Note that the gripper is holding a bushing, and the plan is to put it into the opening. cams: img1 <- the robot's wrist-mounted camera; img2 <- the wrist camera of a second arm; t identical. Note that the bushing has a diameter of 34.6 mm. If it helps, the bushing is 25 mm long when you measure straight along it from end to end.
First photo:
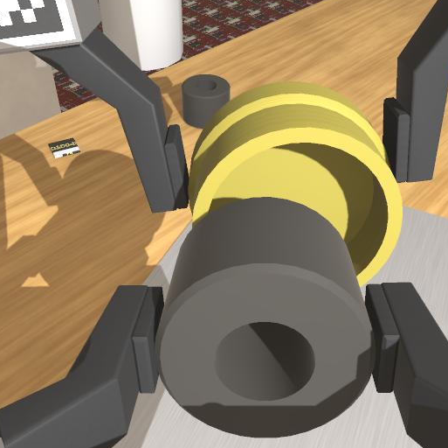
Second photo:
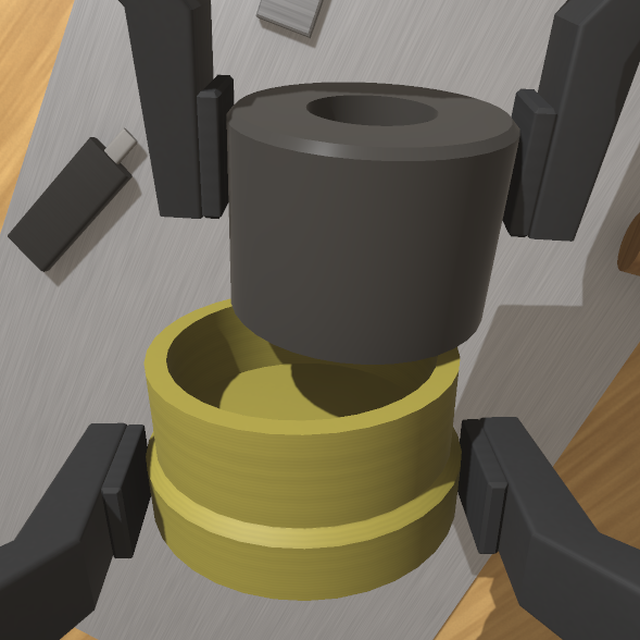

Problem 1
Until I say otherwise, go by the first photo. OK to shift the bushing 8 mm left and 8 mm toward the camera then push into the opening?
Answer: Not yet. That move goes the wrong way. Tilt the bushing's tail end 3 degrees right and 5 degrees away from the camera, pivoting on its leading end. Shift the bushing 8 mm right and 8 mm toward the camera. Then push it straight in.

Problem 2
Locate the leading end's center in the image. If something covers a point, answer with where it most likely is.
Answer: (263, 278)

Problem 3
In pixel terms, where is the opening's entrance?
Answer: (297, 227)

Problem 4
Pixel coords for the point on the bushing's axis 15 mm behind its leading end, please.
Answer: (264, 324)

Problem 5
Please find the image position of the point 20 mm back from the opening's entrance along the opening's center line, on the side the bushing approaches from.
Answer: (312, 292)

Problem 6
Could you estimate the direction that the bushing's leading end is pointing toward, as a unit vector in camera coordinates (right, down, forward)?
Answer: [0.03, -0.46, 0.89]

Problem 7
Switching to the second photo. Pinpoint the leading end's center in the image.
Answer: (355, 296)

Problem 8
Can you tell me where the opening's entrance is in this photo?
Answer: (301, 347)

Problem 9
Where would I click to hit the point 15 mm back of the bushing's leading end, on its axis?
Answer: (364, 190)

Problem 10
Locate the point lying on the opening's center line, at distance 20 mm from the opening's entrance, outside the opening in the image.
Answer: (298, 194)

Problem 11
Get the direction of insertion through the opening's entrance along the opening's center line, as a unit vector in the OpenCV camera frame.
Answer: [0.02, 0.88, 0.47]

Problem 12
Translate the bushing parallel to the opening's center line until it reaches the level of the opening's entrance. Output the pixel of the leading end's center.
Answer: (354, 319)

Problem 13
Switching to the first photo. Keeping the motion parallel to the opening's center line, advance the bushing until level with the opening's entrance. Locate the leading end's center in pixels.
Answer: (262, 267)

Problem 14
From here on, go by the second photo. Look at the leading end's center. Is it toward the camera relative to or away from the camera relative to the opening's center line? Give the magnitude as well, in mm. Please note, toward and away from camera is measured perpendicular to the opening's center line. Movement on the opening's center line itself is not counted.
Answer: Away, 9 mm

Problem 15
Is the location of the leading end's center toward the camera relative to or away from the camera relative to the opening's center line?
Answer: Away
